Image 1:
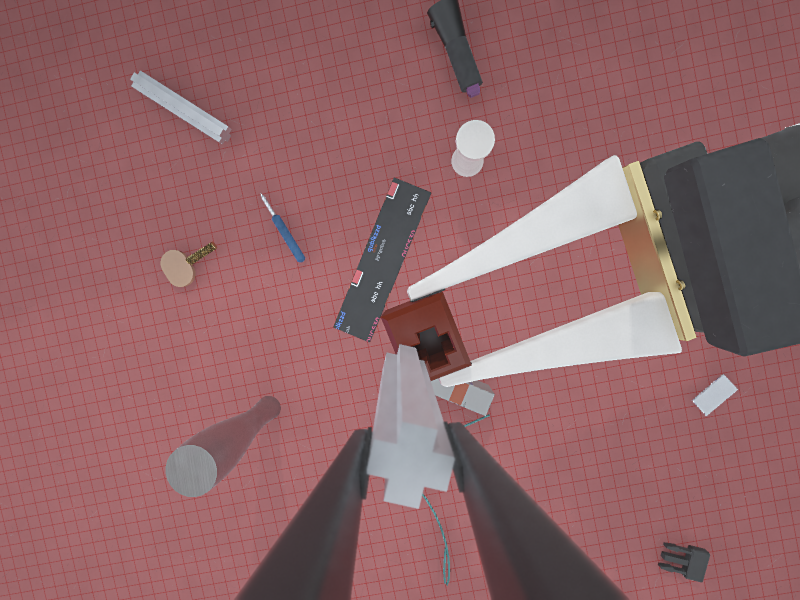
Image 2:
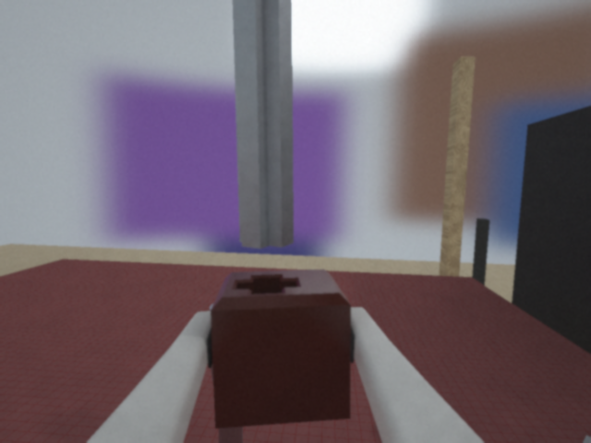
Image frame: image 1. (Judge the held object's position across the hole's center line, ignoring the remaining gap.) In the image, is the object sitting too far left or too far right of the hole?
Left
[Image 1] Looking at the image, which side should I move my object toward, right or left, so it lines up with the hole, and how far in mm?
Right, 12.6 mm
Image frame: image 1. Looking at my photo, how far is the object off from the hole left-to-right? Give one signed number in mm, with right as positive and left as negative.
-12.6 mm
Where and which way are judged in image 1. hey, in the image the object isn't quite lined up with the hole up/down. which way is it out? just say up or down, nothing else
down
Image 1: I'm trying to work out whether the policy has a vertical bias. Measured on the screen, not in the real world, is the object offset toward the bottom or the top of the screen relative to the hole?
Bottom
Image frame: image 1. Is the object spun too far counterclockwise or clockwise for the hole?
Clockwise
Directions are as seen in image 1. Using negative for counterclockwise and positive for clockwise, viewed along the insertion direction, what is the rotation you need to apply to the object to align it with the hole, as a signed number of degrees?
-35°
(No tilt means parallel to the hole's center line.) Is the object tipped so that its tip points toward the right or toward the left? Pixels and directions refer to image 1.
Its tip points toward the left.
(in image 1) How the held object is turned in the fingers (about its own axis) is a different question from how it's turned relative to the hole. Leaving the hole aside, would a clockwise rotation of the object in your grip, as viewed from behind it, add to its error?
Yes
